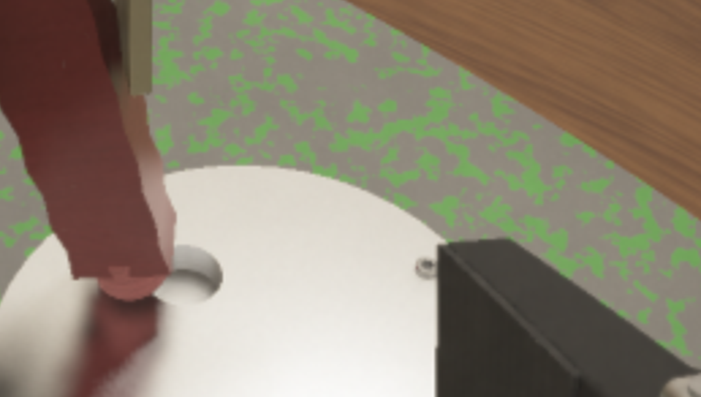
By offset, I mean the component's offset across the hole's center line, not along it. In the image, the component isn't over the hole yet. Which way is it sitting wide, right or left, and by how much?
Left, 8.8 mm
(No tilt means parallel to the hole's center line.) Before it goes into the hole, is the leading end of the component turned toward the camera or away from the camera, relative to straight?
away
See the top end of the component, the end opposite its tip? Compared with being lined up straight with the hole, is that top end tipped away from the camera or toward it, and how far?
Toward the camera, 3 degrees.
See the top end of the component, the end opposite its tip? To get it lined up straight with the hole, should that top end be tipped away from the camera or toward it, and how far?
Away from the camera, 3 degrees.
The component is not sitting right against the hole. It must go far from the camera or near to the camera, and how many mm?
Far from the camera, by 1.4 mm.
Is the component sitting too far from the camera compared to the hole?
No
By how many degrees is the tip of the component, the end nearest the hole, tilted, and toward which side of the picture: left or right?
10° to the right
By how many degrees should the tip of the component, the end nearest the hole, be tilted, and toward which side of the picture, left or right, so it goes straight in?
10° to the left
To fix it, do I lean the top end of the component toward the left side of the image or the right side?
Right side
